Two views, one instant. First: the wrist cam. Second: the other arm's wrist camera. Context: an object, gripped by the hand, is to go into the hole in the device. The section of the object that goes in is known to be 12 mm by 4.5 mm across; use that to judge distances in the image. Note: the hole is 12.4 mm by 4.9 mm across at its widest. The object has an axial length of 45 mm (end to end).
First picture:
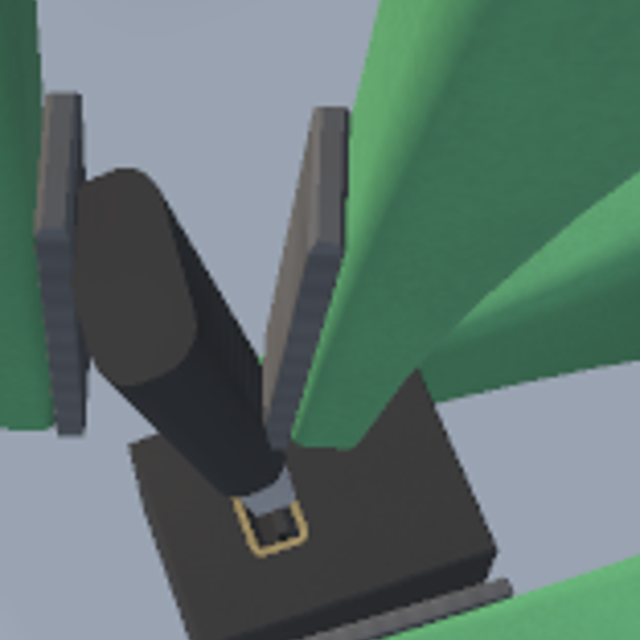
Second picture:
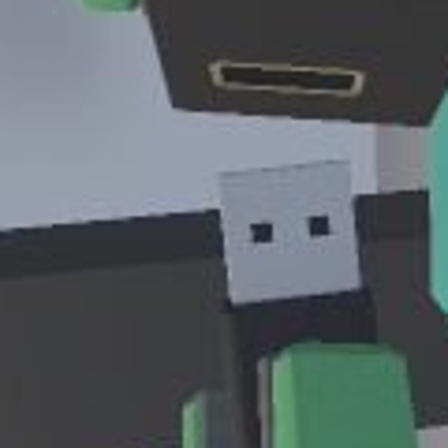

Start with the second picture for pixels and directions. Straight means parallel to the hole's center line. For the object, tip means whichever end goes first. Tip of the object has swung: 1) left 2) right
1

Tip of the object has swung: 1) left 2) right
1

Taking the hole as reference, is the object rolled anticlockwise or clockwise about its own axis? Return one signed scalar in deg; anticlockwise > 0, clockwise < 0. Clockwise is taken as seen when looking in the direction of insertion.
-5

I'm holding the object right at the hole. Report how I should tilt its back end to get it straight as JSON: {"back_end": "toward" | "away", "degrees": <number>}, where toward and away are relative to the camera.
{"back_end": "toward", "degrees": 15}

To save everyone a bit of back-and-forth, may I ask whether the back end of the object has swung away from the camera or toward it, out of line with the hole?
Away

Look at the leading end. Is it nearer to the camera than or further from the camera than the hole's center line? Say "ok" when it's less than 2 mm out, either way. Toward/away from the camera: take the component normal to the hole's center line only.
ok

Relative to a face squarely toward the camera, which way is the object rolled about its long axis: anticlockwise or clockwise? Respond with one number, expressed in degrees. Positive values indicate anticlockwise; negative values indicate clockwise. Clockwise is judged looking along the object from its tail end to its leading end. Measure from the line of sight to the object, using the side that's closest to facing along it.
-6

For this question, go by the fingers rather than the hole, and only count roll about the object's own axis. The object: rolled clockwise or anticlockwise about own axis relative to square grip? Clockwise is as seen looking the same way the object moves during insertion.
Anticlockwise
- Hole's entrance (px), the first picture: [262, 495]
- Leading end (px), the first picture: [260, 455]
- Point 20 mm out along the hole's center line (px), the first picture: [259, 390]
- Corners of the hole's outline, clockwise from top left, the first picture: [223, 455], [265, 441], [301, 535], [259, 550]
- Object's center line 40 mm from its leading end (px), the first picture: [148, 306]
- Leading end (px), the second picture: [281, 166]
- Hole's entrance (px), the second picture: [287, 78]
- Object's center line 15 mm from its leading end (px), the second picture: [298, 326]
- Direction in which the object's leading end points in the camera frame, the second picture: [-0.11, -0.98, -0.19]
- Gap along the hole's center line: 8.3 mm
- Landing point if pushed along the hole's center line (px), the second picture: [287, 78]
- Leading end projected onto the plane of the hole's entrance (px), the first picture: [262, 495]
